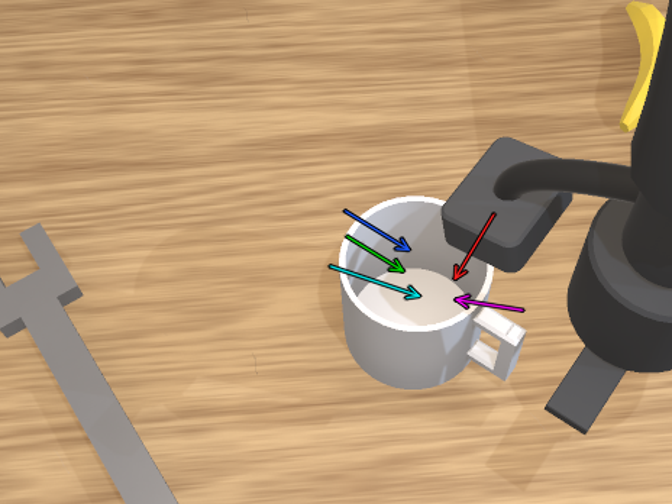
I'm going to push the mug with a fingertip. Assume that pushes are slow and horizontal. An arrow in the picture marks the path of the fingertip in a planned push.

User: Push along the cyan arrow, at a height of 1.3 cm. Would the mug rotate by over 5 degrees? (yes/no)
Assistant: yes

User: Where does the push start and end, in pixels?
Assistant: From (330, 266) to (419, 296)
